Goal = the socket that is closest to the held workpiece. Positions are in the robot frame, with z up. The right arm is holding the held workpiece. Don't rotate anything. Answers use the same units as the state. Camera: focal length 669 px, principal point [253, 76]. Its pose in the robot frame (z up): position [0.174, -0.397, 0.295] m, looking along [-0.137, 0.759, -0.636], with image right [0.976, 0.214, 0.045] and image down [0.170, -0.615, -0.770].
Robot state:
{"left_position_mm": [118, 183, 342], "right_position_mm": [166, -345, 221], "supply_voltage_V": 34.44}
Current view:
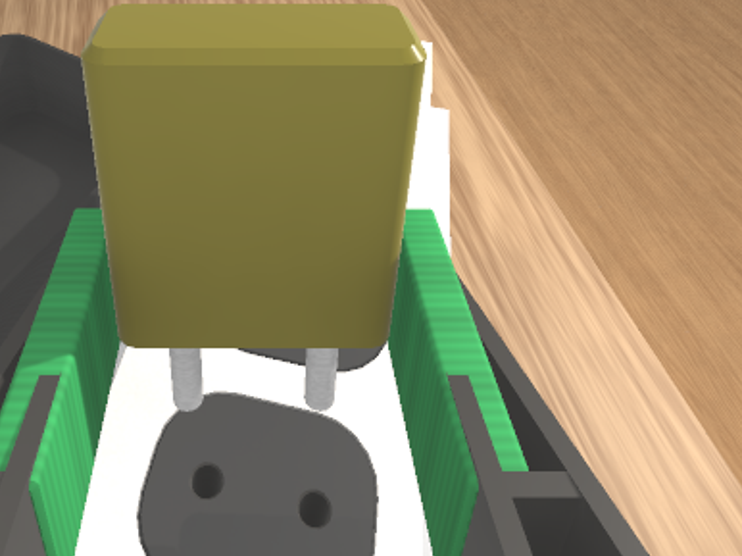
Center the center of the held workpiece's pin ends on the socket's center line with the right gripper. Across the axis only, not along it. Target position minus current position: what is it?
[3, -1, 0]
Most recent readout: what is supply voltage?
34.44 V
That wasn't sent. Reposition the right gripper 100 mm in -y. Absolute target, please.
[166, -445, 221]
